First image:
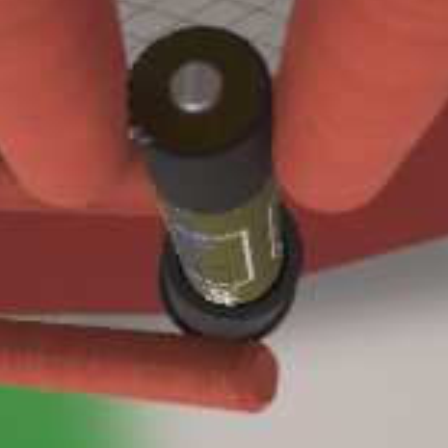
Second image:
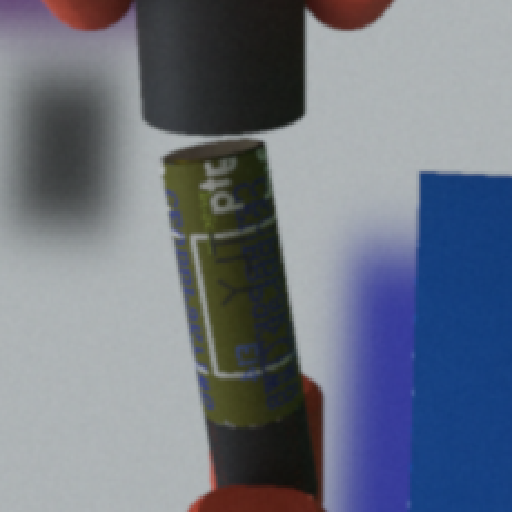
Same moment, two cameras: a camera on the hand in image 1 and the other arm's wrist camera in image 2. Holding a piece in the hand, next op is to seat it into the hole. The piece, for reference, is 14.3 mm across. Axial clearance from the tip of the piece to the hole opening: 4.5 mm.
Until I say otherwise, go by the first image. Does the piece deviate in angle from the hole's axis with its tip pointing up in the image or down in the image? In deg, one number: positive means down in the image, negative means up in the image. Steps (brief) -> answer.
Tip at [232, 258]
50 mm back along its center line: [196, 90]
If it were straight, that would be at [252, 158]
The difference has a component of 70.8 px up in the image
At about 10.29 px/mm, that's 70.8 / 10.29 = 6.9 mm
Its tail end leans asin(6.9 / 50) = 8° that way, so its tip points down in the image
=> 8

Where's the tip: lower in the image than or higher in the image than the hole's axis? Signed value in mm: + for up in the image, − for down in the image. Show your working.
Tip at [232, 258], hole at [232, 252]
Gap along the axis ≈ 4.5 mm
Pushed straight in, it lands at [231, 263]
Its miss has a component of 11.3 px down in the image
Scale that way ≈ 6.58 px/mm
Offset = 11.3 / 6.58 = 1.7 mm
=> -1.7

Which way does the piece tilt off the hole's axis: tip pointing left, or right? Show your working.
Tip at [232, 258]
50 mm back along its center line: [196, 90]
If it were straight, that would be at [252, 158]
The difference has a component of 55.4 px left
At about 10.6 px/mm, that's 55.4 / 10.6 = 5.2 mm
Its tail end leans asin(5.2 / 50) = 6° that way, so its tip points right
=> right
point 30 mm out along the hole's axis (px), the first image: [242, 203]
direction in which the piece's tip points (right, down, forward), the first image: [0.13, 0.24, 0.96]
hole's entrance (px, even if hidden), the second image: [224, 115]
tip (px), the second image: [212, 149]
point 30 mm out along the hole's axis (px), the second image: [231, 321]
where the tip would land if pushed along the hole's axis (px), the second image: [210, 116]

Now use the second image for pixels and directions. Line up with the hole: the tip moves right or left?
right

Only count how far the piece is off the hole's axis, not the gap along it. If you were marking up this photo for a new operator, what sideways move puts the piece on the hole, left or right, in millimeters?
Right, 1.7 mm
